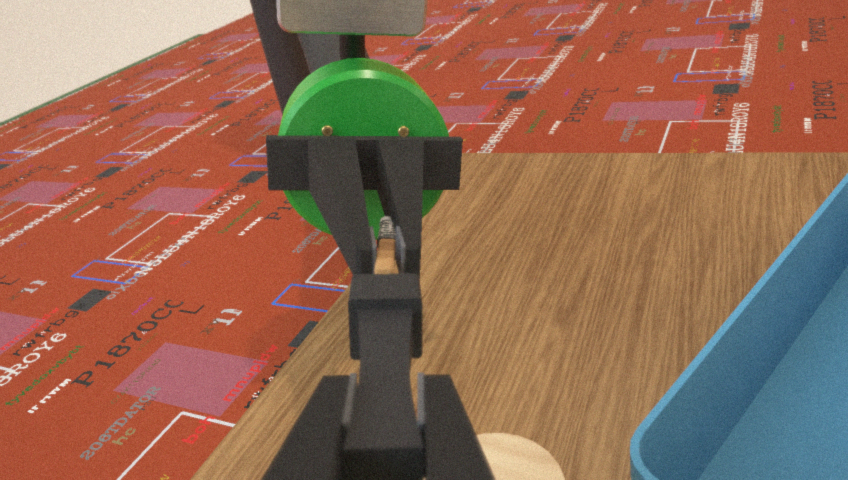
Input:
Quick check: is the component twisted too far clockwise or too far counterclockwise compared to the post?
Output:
counterclockwise
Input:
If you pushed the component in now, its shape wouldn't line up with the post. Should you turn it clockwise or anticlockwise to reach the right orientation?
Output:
Turn it clockwise.
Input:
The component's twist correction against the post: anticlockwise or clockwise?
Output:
The twist correction is clockwise.
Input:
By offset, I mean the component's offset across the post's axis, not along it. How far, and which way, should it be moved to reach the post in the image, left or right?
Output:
1 mm left
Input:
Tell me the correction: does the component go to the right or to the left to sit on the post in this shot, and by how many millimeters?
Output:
To the left, 1 millimeter
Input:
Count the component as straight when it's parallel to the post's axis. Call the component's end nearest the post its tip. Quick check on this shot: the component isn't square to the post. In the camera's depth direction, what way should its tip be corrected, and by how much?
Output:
Away from the camera, 2°
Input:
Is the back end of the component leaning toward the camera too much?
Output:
No
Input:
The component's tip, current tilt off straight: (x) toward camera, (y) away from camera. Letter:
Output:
x
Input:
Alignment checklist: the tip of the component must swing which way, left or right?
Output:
right
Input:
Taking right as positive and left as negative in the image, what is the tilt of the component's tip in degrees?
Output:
-2°
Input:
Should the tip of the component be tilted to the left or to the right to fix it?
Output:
The tip should be tilted to the right.
